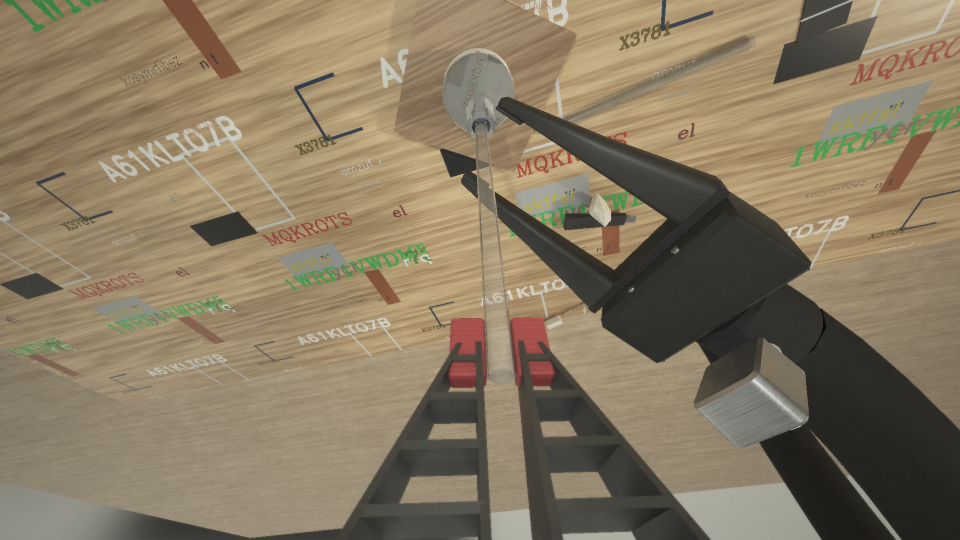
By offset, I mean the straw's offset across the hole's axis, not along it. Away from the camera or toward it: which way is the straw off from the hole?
away

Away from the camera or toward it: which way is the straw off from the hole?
away
